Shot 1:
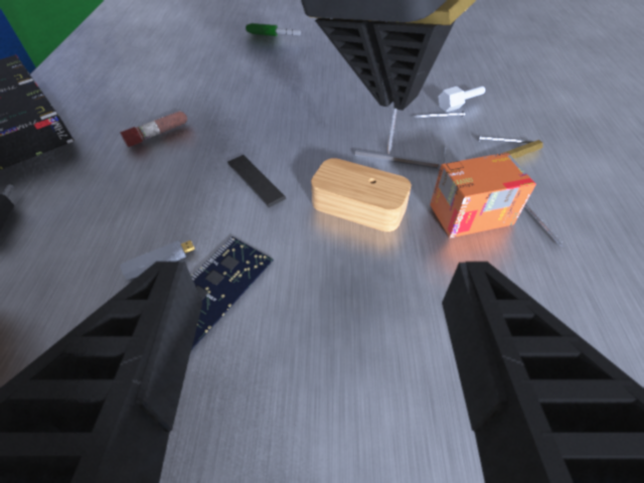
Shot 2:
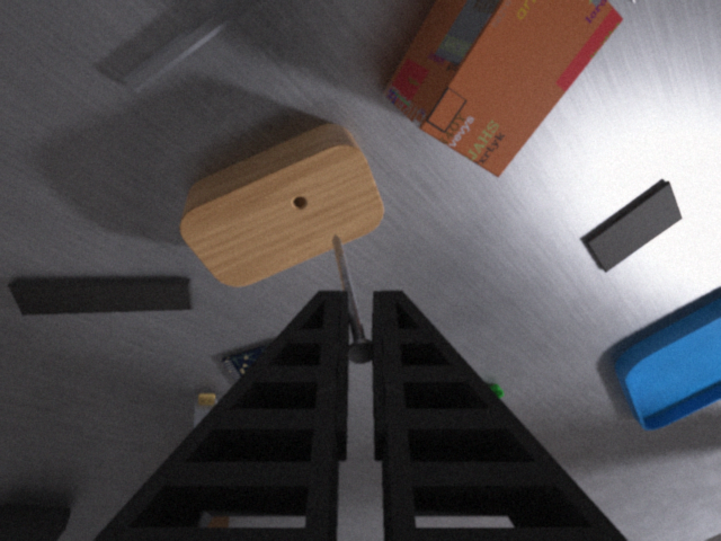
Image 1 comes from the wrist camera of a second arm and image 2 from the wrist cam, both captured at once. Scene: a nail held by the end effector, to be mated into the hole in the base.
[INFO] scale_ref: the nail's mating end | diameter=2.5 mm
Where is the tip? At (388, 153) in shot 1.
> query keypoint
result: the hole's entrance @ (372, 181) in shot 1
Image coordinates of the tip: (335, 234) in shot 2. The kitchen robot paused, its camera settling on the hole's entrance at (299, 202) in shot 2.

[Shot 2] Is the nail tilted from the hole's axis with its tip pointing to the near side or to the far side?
Far side
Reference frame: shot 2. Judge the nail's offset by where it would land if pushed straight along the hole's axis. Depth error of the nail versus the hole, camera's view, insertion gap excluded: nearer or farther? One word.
nearer
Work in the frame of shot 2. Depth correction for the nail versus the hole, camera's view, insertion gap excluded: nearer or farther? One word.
farther
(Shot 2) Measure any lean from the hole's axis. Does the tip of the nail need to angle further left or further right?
Further left
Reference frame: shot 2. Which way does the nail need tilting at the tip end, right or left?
Left
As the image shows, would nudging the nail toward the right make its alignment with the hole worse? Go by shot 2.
Yes
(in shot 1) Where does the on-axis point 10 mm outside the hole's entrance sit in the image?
(373, 170)
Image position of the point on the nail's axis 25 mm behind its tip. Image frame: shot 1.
(393, 117)
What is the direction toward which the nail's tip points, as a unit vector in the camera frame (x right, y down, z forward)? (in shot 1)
[0.00, 0.70, 0.72]
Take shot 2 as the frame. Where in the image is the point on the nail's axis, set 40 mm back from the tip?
(356, 328)
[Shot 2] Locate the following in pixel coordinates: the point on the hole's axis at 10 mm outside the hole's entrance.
(302, 217)
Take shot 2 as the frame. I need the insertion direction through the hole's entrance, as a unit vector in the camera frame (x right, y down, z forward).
[-0.21, -0.60, 0.77]
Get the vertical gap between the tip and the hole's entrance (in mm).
26.5 mm
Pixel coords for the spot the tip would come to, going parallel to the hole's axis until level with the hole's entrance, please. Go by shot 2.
(322, 193)
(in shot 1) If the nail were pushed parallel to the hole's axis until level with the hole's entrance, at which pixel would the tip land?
(384, 184)
